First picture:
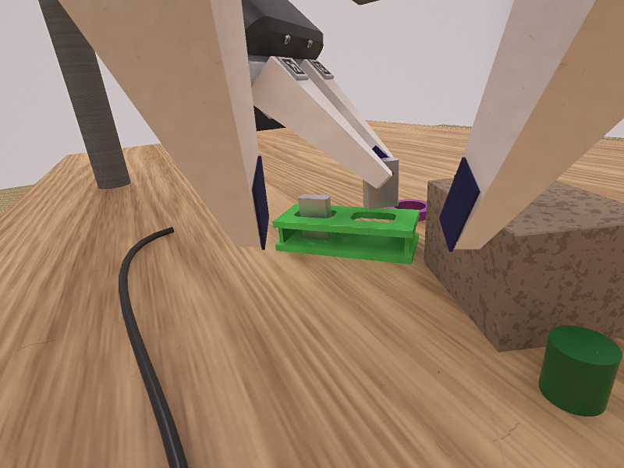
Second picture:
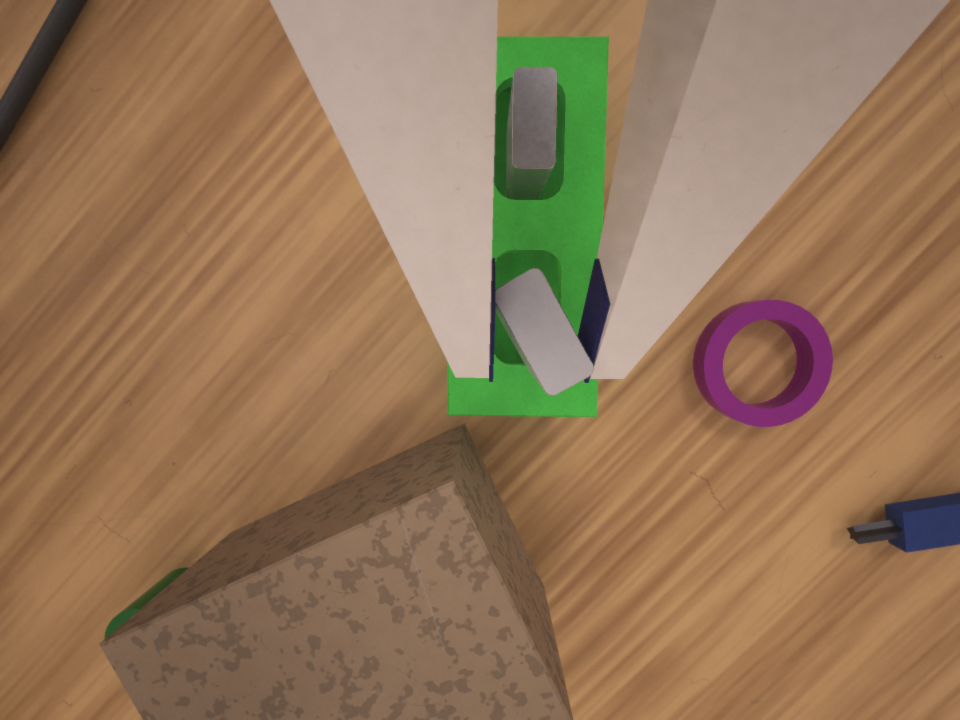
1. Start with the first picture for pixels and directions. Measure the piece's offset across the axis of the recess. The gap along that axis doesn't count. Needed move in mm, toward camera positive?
-1.2 mm
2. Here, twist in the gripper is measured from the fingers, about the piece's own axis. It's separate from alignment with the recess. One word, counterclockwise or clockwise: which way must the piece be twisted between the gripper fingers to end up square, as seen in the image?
clockwise
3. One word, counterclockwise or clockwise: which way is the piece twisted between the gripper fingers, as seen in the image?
counterclockwise
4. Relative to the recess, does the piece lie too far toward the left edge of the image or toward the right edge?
It lies too far toward the right edge.
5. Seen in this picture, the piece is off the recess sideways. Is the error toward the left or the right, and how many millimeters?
Toward the right, 4.8 mm
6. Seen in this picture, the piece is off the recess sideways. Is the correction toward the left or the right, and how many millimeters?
Toward the left, 4.8 mm
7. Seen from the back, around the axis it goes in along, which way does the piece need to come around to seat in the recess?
Clockwise
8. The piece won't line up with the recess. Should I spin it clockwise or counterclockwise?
Spin it 30° clockwise.
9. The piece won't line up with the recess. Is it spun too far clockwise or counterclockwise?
It's spun 30° too far counterclockwise.
